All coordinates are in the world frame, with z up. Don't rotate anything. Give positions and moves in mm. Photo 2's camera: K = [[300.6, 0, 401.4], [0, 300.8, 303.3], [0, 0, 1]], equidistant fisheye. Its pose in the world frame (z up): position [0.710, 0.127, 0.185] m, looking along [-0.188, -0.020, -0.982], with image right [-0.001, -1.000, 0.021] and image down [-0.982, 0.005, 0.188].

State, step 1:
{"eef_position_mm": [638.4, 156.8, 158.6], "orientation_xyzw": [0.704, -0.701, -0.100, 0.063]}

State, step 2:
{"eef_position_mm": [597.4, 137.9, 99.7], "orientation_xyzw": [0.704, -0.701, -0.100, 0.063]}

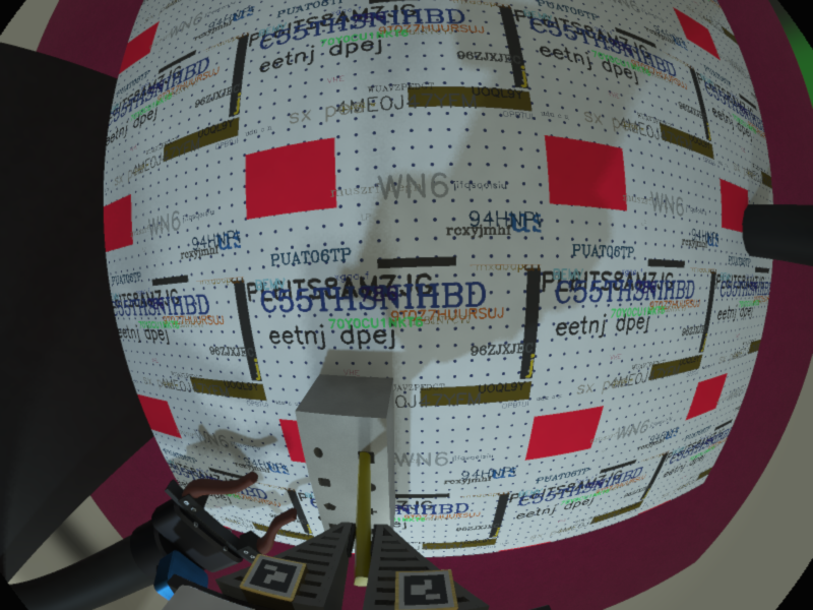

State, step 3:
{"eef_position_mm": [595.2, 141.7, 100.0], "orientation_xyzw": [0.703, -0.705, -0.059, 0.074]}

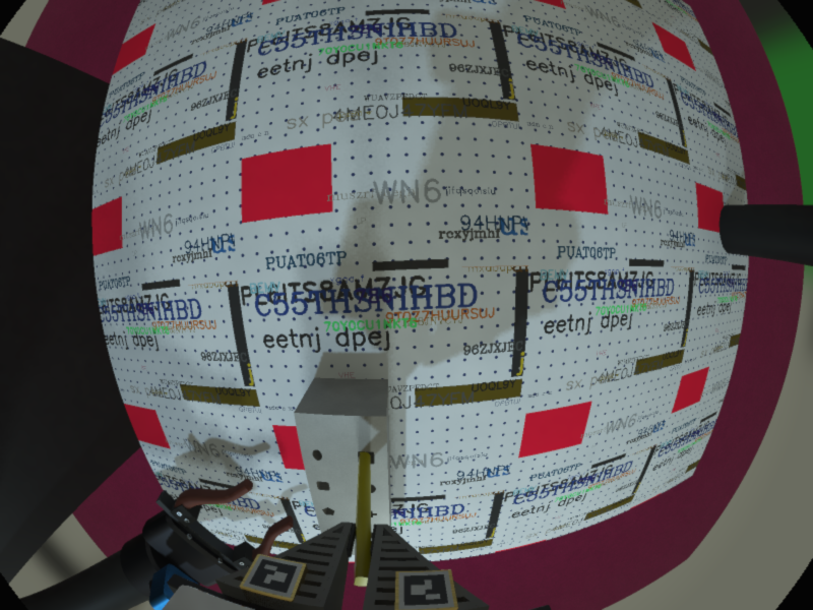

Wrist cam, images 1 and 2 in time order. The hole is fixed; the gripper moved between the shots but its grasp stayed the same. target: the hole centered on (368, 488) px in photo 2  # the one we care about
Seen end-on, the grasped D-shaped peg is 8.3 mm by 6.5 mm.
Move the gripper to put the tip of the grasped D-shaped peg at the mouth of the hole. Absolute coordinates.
[567.8, 140.3, 99.6]
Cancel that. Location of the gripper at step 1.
[638.4, 156.8, 158.6]
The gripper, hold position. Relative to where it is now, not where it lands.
[0.0, 0.0, 0.0]
